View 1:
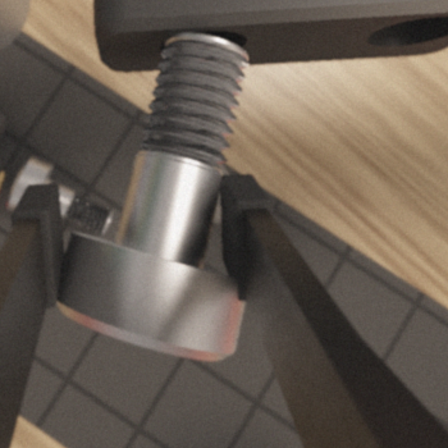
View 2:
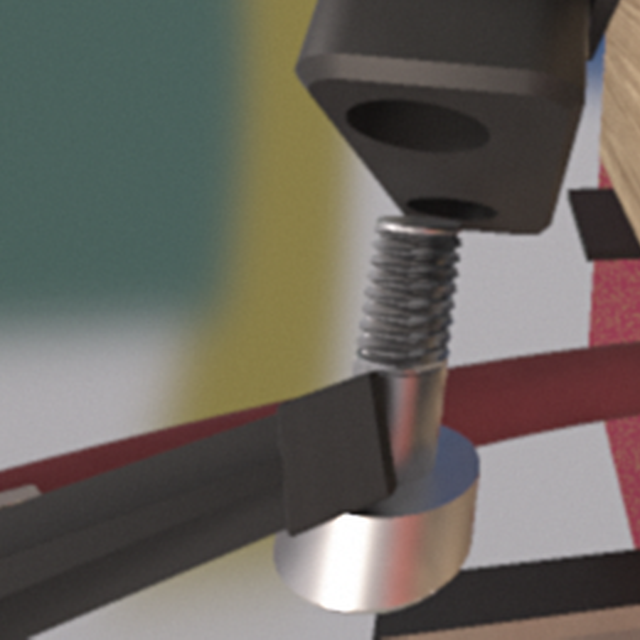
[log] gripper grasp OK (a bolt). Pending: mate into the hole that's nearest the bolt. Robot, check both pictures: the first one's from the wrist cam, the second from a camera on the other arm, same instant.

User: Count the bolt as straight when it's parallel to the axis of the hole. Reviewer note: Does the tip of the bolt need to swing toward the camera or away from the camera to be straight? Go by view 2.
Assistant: The tip needs to swing 17° away from the camera.

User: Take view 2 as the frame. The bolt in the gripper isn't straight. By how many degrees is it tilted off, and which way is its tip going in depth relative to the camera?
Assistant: 17°, tip toward the camera

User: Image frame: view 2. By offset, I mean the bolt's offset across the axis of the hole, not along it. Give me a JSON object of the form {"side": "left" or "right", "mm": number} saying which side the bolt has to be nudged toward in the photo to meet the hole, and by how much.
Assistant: {"side": "right", "mm": 6.4}

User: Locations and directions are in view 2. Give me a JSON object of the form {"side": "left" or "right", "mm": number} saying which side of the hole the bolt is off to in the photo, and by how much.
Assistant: {"side": "left", "mm": 6.4}

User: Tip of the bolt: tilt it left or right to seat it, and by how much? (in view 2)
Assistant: Right by 2°

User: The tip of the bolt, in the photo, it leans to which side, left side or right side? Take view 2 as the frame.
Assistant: left

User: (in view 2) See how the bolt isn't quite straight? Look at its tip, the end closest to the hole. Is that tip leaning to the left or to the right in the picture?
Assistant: Left
